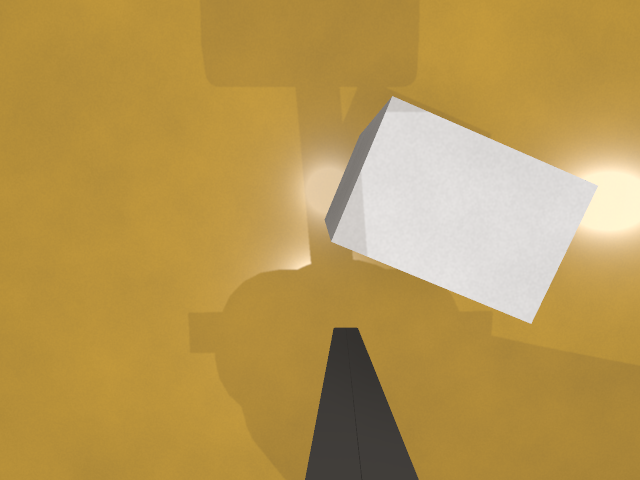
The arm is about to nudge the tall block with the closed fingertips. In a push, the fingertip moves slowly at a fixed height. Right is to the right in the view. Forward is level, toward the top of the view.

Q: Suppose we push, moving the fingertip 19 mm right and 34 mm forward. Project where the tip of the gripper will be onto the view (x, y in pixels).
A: (403, 233)

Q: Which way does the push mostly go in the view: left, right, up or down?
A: up

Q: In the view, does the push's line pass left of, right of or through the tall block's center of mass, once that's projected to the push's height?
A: Through it

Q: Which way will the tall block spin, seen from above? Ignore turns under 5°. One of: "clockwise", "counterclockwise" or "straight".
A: straight

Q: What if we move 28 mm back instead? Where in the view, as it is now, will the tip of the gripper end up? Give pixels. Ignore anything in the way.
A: (344, 413)

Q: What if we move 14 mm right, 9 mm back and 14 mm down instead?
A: (379, 346)
